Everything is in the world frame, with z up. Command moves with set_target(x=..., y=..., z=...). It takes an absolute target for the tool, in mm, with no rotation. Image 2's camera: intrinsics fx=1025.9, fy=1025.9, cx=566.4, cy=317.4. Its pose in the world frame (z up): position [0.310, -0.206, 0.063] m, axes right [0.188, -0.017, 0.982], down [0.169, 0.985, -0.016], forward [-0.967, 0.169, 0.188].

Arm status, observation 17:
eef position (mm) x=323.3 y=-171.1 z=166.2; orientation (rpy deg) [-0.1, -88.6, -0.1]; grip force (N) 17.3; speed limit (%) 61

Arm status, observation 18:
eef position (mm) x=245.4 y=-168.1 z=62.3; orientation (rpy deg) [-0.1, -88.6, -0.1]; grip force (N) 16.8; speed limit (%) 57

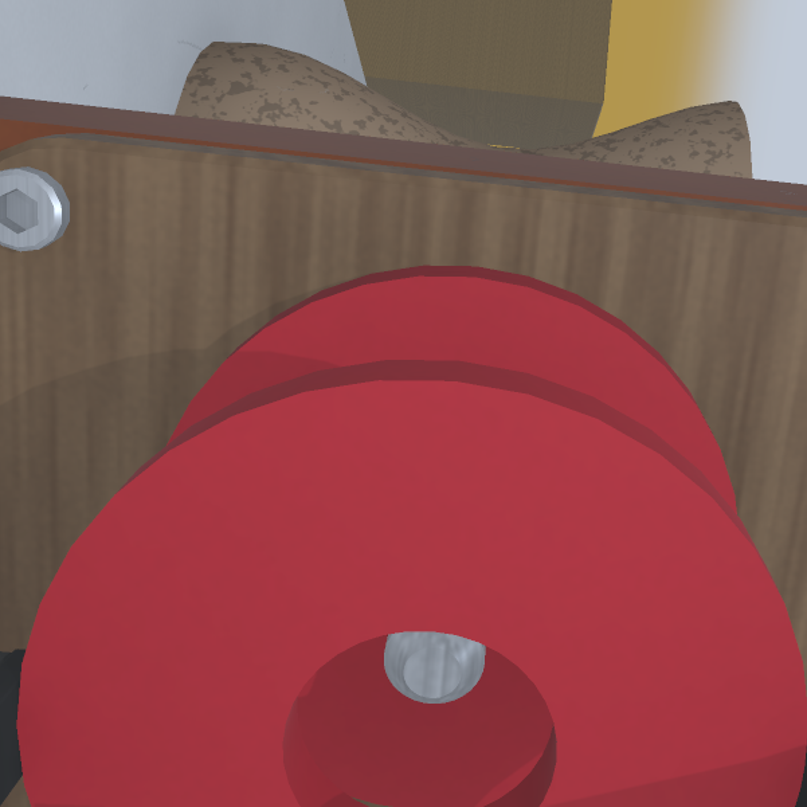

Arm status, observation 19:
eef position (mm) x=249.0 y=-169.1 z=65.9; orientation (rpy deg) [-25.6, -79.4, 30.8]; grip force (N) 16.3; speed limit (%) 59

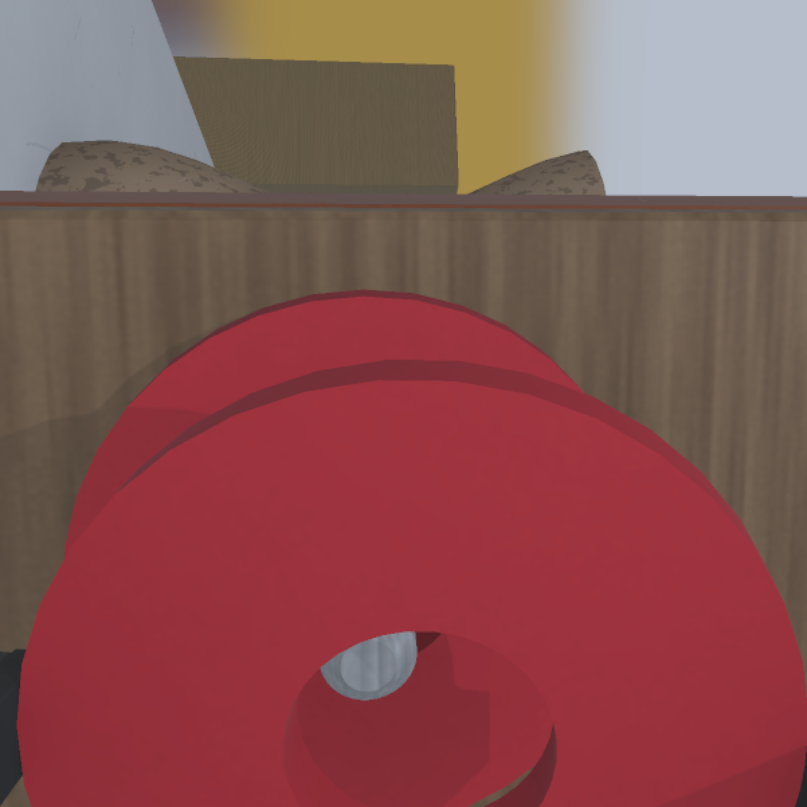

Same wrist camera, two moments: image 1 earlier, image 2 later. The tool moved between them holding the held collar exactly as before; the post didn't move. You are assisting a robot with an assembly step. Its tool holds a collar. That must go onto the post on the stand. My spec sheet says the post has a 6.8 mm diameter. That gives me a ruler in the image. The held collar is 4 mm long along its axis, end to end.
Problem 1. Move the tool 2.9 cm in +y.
set_target(x=249.0, y=-140.1, z=65.9)
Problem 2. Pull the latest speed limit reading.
59%
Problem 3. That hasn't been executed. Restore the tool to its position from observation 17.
set_target(x=323.3, y=-171.1, z=166.2)
